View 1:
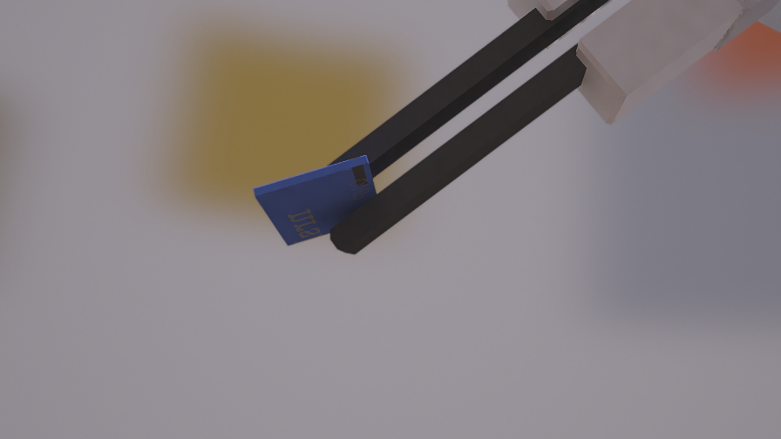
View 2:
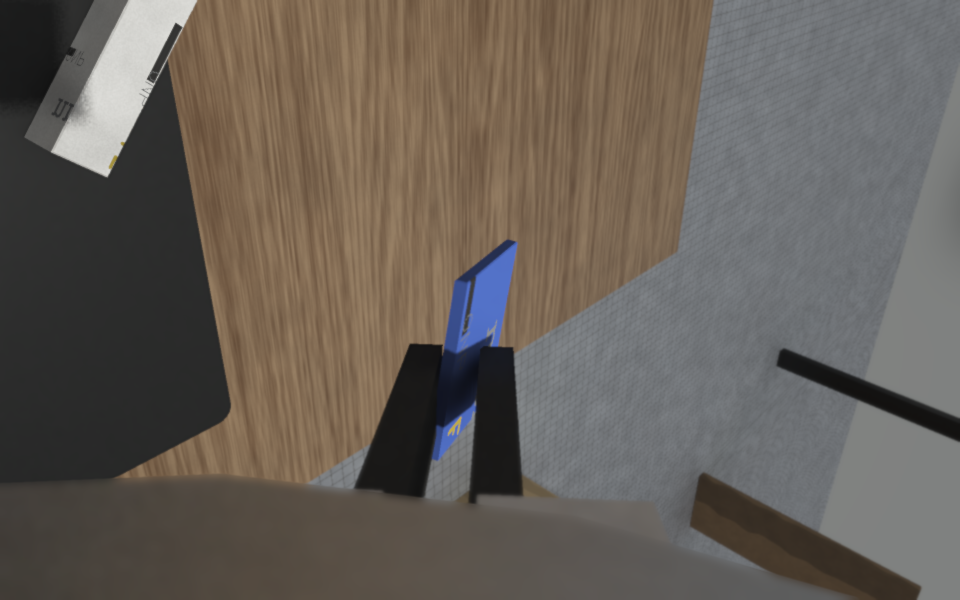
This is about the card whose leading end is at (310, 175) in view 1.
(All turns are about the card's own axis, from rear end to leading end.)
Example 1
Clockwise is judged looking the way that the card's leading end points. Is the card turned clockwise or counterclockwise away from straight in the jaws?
Counterclockwise
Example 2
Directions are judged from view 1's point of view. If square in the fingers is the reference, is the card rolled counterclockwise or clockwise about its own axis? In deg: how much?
19° clockwise
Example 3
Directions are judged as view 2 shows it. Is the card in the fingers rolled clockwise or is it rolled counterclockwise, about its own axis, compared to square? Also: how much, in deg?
19° clockwise
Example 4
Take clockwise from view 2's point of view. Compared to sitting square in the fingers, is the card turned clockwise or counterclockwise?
Clockwise
